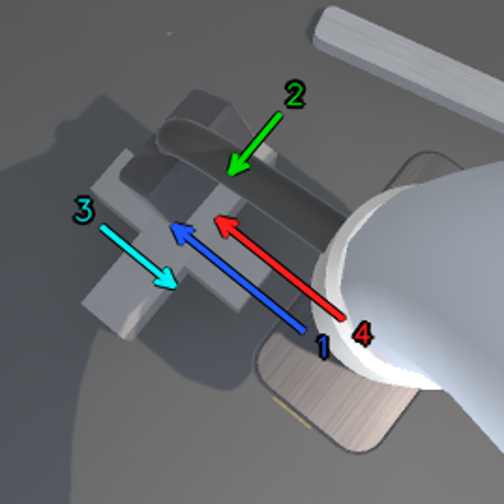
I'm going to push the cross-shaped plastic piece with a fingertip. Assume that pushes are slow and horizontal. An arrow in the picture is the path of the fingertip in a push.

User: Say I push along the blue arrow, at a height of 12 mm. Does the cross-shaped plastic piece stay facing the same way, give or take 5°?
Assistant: Yes
